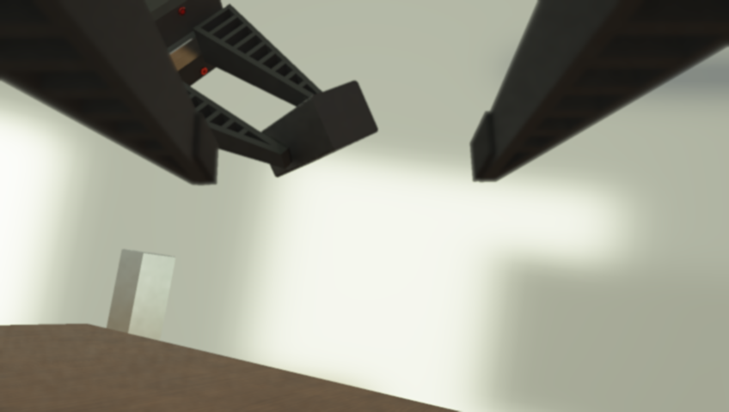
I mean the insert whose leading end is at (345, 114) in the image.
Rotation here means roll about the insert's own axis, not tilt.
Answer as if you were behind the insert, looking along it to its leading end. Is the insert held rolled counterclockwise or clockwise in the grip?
counterclockwise
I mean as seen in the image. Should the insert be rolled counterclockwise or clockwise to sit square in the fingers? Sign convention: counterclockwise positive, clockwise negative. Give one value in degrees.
16
